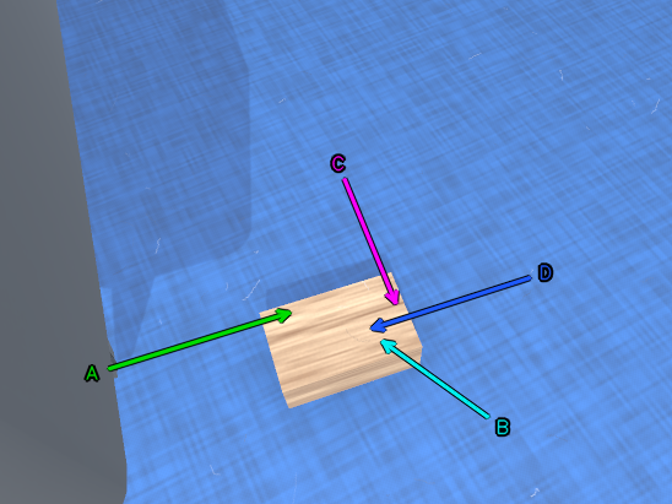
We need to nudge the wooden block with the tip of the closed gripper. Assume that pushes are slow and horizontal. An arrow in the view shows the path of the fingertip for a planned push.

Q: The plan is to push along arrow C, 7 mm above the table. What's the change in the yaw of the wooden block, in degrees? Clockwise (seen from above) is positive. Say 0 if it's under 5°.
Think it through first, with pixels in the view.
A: The push goes from (344, 179) to (395, 302).
In the view, it goes mostly down.
The center of mass is at (340, 339).
The push's line passes right of the center of mass.
Pushing down, right of the center of mass, turns it clockwise.
Answer: 22
